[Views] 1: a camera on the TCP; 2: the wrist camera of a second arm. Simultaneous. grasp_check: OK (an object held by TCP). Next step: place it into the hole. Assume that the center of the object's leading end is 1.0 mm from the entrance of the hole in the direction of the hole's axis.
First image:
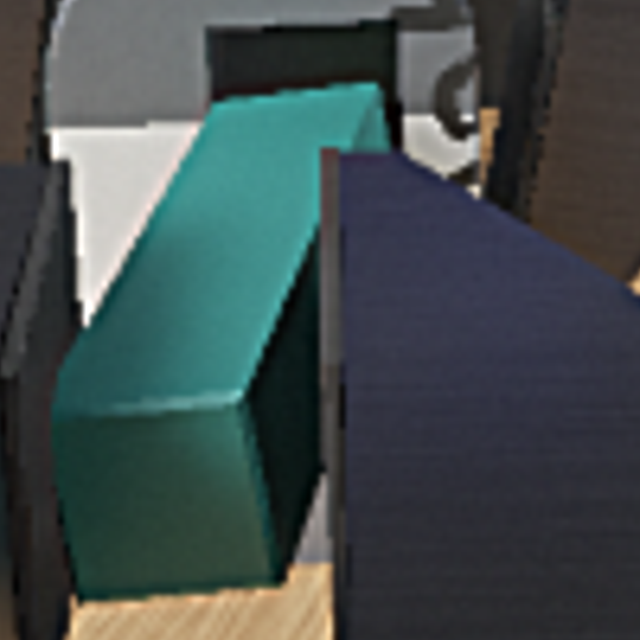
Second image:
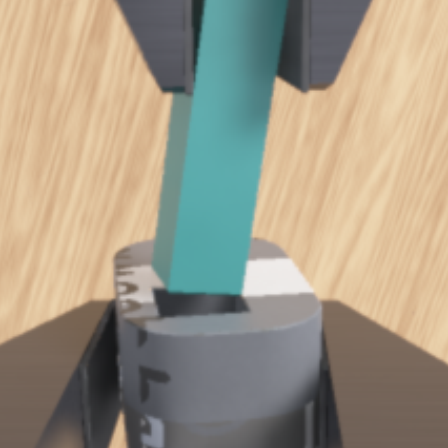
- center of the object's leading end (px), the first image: (311, 168)
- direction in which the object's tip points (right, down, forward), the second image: [-0.15, 0.94, 0.30]
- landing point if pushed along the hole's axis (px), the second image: (195, 292)
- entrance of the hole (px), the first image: (307, 117)
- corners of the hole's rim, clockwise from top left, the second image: (152, 287), (235, 283), (249, 311), (159, 317)
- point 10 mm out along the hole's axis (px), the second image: (197, 209)
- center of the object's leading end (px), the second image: (195, 283)
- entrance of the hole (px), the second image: (199, 299)
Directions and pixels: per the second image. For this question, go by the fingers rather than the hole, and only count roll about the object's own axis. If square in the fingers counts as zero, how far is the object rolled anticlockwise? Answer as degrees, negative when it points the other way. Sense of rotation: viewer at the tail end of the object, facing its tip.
+8
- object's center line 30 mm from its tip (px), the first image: (195, 422)
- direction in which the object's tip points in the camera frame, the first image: [0.13, -0.33, 0.94]
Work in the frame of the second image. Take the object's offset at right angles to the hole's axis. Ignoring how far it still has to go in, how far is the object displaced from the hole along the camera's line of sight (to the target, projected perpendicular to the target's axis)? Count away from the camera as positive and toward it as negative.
+2.3 mm
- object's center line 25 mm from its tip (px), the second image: (227, 51)
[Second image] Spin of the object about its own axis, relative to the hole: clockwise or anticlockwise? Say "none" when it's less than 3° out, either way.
anticlockwise
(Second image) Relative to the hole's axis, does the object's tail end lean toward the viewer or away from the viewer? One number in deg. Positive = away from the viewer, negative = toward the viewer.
+2
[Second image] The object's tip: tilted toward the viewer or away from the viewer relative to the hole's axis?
toward
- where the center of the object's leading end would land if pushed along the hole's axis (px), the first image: (311, 161)
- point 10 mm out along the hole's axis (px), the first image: (307, 184)
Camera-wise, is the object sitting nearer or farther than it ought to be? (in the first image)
farther
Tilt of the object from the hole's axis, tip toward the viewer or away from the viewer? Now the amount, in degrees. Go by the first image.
toward, 1°
